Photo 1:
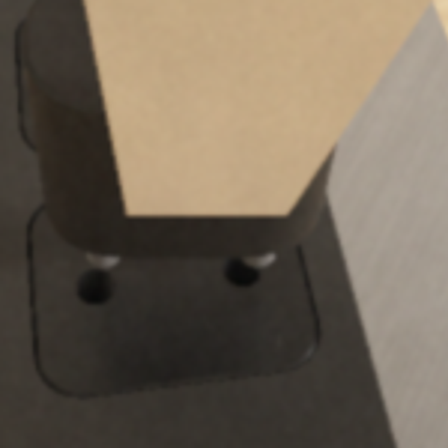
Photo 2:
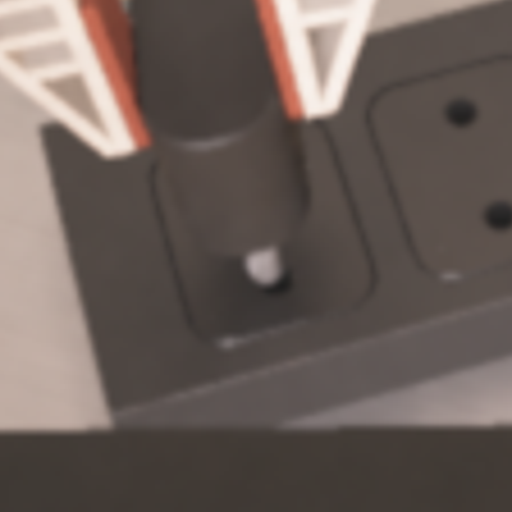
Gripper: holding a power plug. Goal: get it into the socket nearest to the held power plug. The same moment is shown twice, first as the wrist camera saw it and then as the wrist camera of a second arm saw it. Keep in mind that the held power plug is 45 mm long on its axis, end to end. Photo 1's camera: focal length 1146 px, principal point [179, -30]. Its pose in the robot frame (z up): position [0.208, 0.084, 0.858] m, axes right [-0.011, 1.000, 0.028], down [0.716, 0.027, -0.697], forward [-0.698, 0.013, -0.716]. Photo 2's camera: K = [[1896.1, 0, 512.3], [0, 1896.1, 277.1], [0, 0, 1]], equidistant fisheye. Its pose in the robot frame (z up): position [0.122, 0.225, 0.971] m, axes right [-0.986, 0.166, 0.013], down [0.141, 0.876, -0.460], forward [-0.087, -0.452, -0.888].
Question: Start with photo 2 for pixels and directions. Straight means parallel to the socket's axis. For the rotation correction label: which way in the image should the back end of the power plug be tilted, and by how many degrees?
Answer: Right, 3°

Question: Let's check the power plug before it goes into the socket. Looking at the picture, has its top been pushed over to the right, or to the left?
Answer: Left

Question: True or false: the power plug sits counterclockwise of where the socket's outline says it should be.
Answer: False.

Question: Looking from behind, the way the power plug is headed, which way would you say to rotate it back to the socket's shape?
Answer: Counterclockwise.

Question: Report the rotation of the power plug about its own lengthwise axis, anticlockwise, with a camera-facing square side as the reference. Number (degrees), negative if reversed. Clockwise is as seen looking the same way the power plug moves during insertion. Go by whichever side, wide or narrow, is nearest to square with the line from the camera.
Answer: -9

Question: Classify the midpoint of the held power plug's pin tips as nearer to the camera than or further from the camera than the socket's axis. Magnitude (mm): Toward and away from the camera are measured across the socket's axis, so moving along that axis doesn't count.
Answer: 1.3 mm nearer
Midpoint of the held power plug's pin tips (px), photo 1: [180, 252]
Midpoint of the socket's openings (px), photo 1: [169, 277]
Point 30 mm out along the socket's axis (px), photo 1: [175, 139]
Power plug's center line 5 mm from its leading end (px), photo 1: [181, 233]
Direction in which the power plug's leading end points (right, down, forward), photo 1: [-0.02, 0.65, 0.76]
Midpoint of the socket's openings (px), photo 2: [260, 225]
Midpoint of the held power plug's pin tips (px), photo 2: [259, 213]
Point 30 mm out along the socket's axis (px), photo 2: [237, 118]
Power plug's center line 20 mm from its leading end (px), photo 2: [235, 142]
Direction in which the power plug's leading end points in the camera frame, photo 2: [0.05, 0.46, 0.89]
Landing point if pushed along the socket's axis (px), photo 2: [263, 232]
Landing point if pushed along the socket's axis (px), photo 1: [179, 276]

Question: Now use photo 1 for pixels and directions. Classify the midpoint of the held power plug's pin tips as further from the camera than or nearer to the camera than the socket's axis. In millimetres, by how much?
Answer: 0.3 mm further

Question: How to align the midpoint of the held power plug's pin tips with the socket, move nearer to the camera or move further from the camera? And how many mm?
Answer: 0.3 mm nearer
